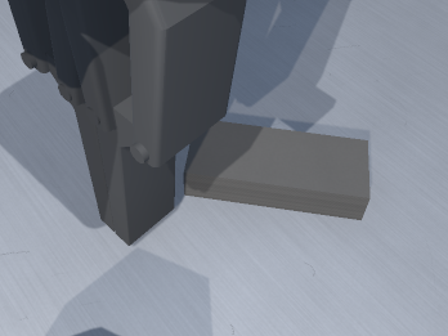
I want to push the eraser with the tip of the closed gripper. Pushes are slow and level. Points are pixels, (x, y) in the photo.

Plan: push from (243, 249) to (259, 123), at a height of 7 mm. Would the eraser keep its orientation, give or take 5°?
No
